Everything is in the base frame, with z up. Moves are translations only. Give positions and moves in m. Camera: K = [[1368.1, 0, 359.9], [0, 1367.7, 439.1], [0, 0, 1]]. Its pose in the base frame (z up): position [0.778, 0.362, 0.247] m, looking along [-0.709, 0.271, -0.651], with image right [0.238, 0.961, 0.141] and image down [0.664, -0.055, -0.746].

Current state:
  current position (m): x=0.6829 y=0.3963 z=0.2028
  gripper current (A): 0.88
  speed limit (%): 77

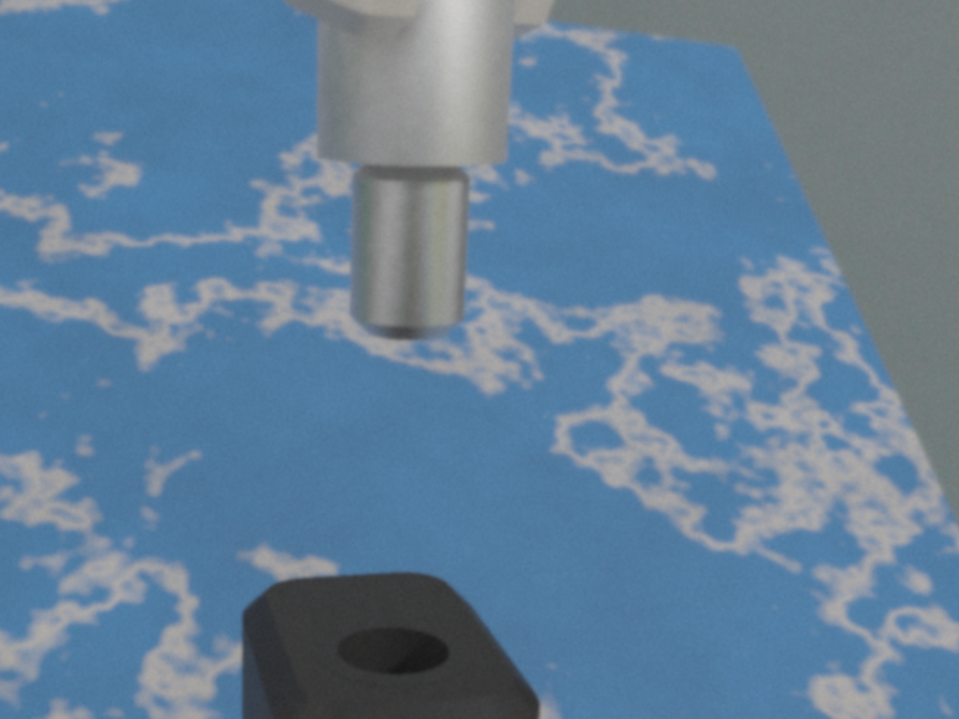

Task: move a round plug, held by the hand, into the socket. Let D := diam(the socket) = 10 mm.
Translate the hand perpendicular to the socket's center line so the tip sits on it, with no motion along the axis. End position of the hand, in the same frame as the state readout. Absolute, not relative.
x=0.6812 y=0.3966 z=0.2020

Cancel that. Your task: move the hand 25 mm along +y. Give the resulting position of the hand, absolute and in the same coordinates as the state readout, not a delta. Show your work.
Now at x=0.6829 y=0.3963 z=0.2028
Move by x=0.0000 y=0.0250 z=0.0000
x: 0.6829 + 0.0000 = 0.6829
y: 0.3963 + 0.0250 = 0.4213
z: 0.2028 + 0.0000 = 0.2028
Answer: x=0.6829 y=0.4213 z=0.2028
